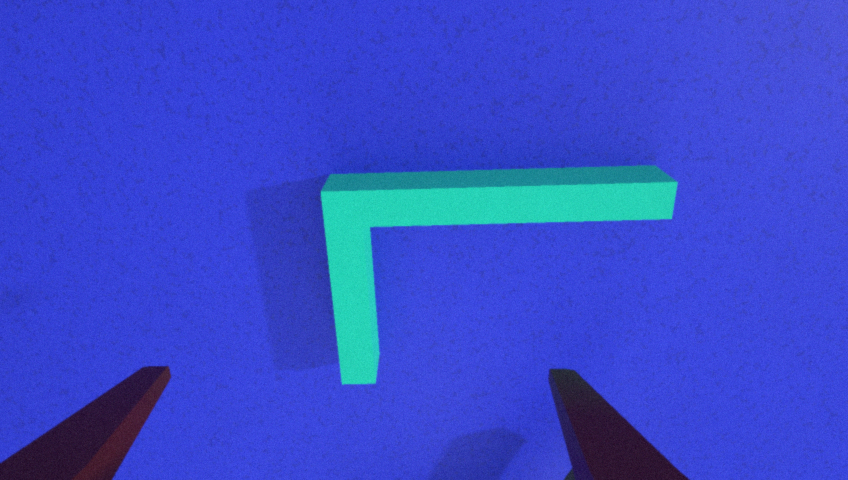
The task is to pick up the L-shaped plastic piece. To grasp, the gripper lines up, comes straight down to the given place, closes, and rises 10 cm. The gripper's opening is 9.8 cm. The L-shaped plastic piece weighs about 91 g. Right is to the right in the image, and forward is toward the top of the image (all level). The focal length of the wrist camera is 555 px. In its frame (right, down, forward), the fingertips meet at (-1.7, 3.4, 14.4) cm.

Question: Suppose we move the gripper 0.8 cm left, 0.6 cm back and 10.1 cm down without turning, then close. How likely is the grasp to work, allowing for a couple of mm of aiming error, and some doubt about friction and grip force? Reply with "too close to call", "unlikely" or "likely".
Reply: unlikely

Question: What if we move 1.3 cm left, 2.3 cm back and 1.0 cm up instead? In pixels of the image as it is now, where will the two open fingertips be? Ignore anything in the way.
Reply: (119, 466) and (498, 469)

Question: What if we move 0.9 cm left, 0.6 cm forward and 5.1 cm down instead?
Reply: (203, 263) and (492, 264)
